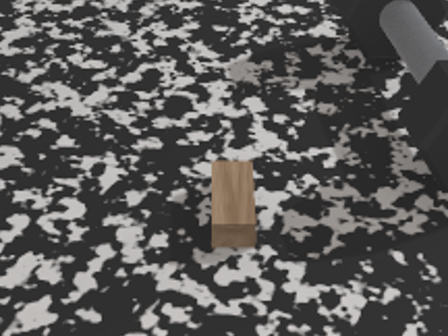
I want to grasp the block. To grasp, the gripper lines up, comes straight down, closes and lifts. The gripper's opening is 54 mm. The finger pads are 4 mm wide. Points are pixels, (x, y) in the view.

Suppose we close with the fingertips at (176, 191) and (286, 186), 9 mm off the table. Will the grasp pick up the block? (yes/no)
yes
